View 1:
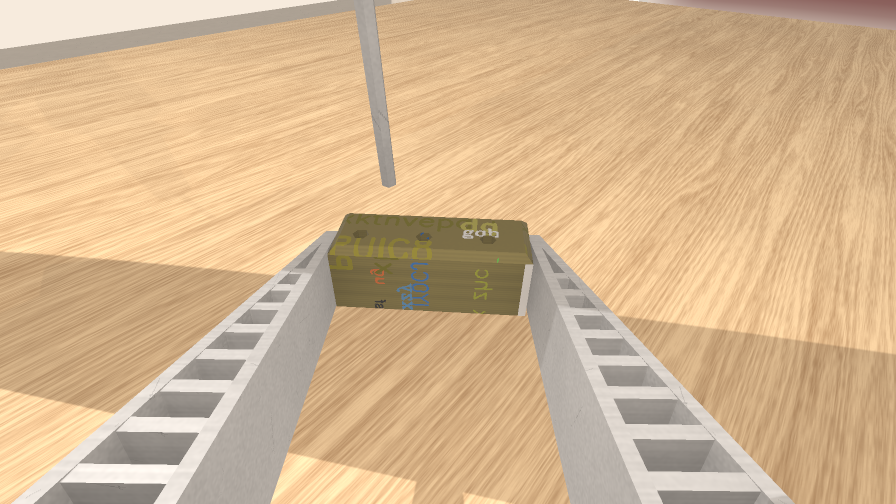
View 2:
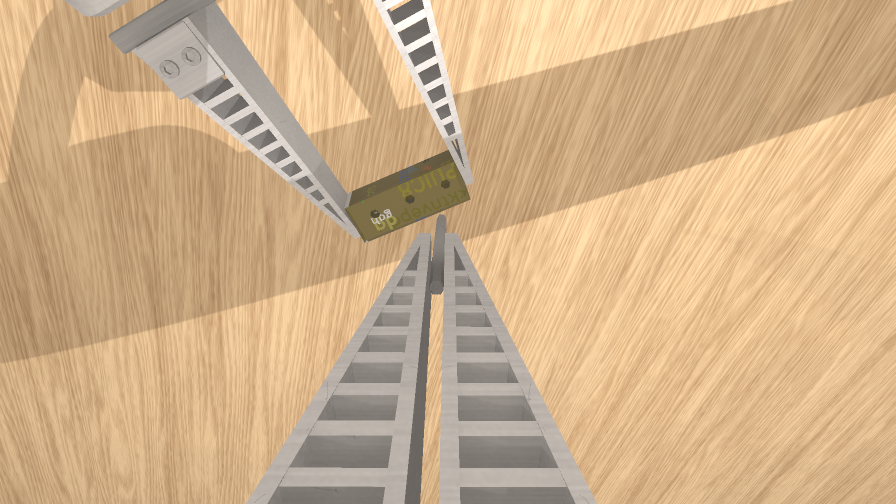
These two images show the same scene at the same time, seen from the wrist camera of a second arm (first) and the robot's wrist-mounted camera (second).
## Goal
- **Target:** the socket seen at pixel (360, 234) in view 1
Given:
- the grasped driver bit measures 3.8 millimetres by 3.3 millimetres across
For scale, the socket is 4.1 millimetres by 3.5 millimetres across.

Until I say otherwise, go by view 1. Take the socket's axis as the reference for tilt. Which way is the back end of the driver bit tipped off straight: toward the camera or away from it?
The back end is tipped toward the camera.
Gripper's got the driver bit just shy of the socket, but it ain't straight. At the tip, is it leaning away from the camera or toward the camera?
Away
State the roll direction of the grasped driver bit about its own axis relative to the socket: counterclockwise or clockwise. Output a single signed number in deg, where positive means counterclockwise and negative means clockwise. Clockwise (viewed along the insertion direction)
-23
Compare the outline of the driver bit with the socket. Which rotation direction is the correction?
Counterclockwise
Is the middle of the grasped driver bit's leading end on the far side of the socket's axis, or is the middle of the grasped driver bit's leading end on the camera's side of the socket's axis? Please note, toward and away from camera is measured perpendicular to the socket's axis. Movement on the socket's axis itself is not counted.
far side
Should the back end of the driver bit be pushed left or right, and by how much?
Right, 3°
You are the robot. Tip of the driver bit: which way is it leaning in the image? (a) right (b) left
a
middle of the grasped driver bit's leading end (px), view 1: [389, 183]
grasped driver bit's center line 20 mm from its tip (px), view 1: [379, 112]
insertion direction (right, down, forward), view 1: [-0.01, 0.80, 0.60]
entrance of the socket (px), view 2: [445, 184]
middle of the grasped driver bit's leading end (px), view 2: [441, 218]
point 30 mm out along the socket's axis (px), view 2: [453, 216]
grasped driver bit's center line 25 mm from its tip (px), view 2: [440, 235]
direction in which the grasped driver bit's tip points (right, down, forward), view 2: [0.00, -0.30, 0.96]
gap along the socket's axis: 10 mm
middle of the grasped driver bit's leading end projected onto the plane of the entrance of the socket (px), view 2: [439, 208]
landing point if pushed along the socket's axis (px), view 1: [391, 215]
